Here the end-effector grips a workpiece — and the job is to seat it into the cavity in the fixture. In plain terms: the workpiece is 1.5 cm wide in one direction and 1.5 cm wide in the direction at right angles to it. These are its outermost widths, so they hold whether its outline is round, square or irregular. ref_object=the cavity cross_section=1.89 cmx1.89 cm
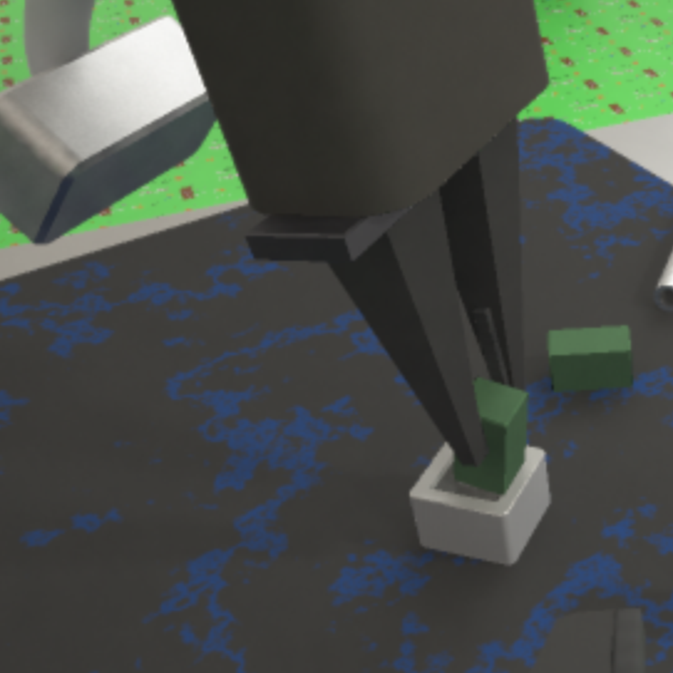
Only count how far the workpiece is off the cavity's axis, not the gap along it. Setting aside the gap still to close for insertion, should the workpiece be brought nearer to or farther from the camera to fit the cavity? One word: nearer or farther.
farther
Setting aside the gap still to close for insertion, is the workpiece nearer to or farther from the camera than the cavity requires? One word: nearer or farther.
nearer
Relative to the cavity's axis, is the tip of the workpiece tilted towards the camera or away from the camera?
Away
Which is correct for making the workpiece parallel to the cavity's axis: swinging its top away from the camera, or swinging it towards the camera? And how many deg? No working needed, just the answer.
Away, 7°
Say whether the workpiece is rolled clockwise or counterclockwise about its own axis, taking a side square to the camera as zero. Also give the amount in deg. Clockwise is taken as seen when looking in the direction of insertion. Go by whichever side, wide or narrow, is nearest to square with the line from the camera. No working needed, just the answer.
Clockwise, 23°
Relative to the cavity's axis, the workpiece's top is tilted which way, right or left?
Right
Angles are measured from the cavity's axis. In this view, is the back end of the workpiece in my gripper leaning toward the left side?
No
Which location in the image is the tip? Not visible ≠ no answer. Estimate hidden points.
[490, 471]
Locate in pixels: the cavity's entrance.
[478, 471]
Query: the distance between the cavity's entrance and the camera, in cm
32.8 cm
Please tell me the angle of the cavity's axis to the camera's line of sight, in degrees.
50°
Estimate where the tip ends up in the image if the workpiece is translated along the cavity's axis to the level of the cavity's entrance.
[490, 475]
